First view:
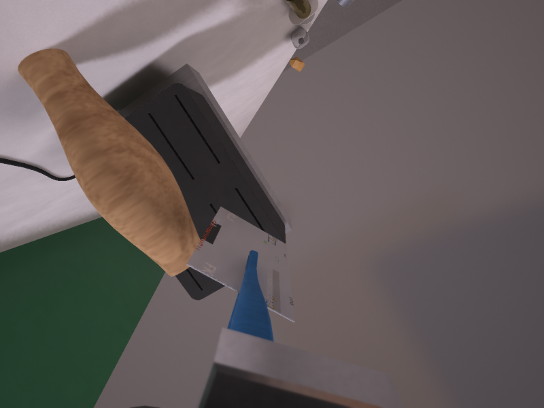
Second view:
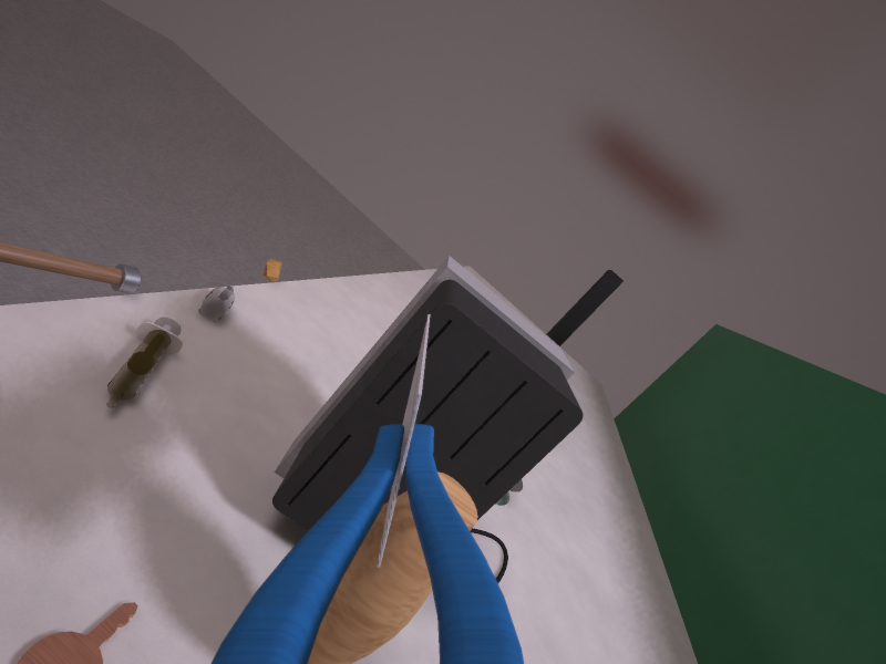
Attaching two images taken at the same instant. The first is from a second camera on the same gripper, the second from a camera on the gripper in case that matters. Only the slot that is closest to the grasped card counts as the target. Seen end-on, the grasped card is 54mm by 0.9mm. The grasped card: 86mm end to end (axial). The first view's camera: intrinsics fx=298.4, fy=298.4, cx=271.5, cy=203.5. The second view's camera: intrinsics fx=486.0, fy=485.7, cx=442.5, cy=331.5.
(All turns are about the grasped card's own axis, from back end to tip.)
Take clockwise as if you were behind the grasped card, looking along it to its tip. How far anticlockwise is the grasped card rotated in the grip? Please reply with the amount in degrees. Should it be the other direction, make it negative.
-13
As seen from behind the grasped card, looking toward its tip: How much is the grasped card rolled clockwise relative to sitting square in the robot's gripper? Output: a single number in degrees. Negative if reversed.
+13
